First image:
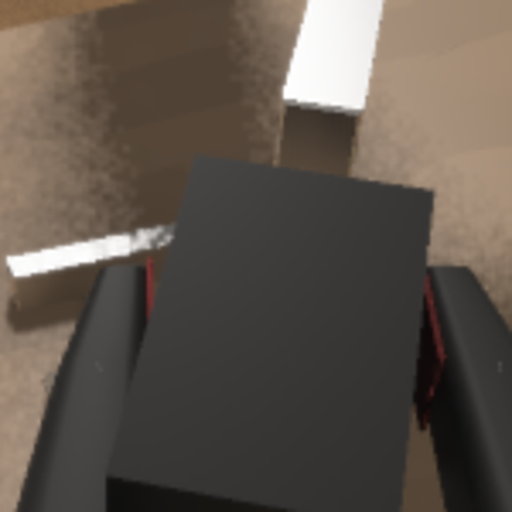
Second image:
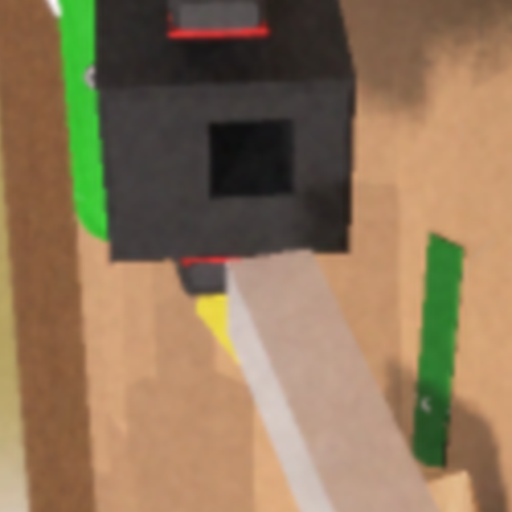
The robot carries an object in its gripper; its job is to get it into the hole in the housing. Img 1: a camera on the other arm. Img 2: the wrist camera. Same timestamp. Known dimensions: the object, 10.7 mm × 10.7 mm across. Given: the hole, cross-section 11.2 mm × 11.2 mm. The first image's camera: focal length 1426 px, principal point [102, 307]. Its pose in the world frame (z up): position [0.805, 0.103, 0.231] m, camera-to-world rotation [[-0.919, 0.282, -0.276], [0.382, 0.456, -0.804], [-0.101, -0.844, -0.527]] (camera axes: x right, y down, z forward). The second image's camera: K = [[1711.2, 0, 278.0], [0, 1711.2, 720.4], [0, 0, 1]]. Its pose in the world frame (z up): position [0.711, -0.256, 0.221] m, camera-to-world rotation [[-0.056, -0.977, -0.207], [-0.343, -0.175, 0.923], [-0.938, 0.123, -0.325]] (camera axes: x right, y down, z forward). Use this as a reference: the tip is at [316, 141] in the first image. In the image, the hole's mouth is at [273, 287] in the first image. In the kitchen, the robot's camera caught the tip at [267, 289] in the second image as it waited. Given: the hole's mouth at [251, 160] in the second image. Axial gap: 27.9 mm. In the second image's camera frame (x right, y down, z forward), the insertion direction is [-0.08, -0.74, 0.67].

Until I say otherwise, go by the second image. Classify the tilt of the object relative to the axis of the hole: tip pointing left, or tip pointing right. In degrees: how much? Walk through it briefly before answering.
Tip at [267, 289]
30 mm back along its center line: [334, 438]
If it were straight, that would be at [287, 441]
The difference has a component of 47.5 px right
At about 8.83 px/mm, that's 47.5 / 8.83 = 5.4 mm
Its rear end leans asin(5.4 / 30) = 10° that way, so its tip points left
Answer: Left, 10°
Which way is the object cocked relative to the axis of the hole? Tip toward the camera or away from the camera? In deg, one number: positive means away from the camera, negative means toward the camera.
-2
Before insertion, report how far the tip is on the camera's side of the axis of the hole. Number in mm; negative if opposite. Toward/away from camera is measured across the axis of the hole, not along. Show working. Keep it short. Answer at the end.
The second image: tip at [267, 289], hole at [251, 160]
The first image: tip at [316, 141], hole at [273, 287]
Let g be the gap along the axis, d the offset away from the second image's camera, and s the offset to the right in the second image
s ≈ -0.1 mm
In the second image it looks 15.4 mm out along the axis: 0.5 g + 0.87 d = 15.4
In the first image it looks 20.2 mm out along the axis: 0.72 g - 0.04 d - 0.69 s = 20.2
Solving: g = 28.0 mm, d = 1.6 mm
Answer: -1.6
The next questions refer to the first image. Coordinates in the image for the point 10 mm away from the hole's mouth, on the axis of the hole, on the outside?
[285, 230]
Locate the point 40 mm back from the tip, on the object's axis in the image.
[345, 14]
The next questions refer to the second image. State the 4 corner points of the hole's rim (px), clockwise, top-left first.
[209, 123], [293, 120], [292, 195], [211, 199]
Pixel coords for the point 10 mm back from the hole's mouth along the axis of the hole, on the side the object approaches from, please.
[256, 200]
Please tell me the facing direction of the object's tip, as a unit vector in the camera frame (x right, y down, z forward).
[-0.26, -0.73, 0.64]
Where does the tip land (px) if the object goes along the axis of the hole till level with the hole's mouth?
[252, 171]
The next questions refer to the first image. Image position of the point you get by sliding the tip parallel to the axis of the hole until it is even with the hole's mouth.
[287, 289]
